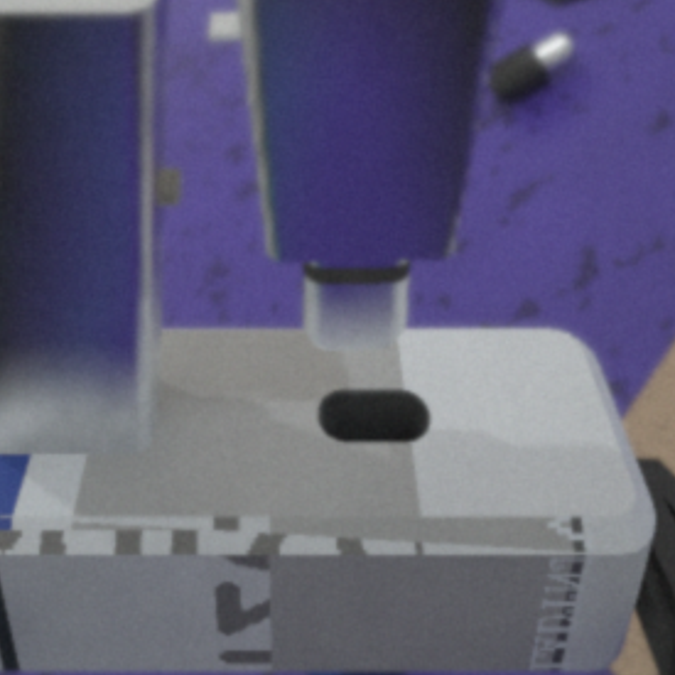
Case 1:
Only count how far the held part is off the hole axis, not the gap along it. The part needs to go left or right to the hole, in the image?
Right
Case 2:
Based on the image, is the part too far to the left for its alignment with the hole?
Yes
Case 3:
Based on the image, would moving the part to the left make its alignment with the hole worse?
Yes
